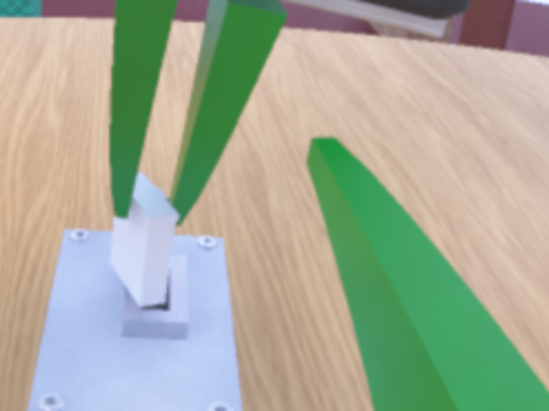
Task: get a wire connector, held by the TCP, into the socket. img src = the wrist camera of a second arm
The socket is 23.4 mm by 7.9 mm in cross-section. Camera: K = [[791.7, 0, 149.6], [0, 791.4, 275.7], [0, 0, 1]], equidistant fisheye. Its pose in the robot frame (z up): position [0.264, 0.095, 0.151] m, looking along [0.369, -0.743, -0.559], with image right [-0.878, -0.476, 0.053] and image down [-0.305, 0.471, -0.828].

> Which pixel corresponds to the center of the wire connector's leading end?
(136, 282)
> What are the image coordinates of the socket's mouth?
(156, 285)
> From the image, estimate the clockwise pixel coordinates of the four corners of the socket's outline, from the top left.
(143, 262), (170, 264), (170, 310), (141, 309)
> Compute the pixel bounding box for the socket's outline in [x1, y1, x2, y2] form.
[141, 262, 170, 310]
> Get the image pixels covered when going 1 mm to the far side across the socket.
2.0
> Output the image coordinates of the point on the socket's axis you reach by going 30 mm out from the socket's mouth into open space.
(162, 192)
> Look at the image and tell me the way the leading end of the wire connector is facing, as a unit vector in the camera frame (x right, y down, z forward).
[-0.10, 0.83, 0.55]
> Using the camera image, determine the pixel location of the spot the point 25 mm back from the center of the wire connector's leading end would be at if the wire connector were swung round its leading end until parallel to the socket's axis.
(140, 205)
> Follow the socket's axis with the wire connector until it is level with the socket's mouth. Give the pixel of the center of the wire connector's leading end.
(136, 284)
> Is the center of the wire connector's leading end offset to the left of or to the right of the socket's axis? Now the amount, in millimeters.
left, 6 mm
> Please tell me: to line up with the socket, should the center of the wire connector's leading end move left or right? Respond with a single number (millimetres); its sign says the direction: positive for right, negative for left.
6
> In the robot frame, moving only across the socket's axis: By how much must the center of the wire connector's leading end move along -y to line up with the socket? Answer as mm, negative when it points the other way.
3
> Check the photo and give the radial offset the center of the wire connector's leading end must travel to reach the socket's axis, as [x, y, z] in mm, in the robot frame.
[-5.0, -2.7, 0.0]
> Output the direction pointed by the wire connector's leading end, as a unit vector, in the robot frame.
[0.03, 0.03, -1.00]
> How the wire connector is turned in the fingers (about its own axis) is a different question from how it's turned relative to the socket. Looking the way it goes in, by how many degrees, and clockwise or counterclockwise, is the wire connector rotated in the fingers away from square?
It's rotated 22° counterclockwise away from square.
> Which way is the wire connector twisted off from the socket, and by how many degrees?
Counterclockwise, 24°
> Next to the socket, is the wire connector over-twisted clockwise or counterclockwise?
counterclockwise
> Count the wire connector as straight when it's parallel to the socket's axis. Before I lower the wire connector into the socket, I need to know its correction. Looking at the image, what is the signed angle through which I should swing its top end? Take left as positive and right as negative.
3°
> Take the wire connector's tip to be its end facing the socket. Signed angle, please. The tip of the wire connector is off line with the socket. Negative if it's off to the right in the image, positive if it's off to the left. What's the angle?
3°
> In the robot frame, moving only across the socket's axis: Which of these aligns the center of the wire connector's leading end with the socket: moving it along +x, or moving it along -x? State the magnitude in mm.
-x, 5 mm
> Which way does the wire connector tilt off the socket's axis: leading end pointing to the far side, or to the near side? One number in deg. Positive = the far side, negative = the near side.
-1
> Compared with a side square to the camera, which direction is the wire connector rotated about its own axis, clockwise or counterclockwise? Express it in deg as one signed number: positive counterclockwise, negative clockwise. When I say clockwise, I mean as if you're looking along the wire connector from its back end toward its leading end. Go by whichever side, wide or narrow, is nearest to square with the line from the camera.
25
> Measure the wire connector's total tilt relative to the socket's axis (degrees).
3 degrees
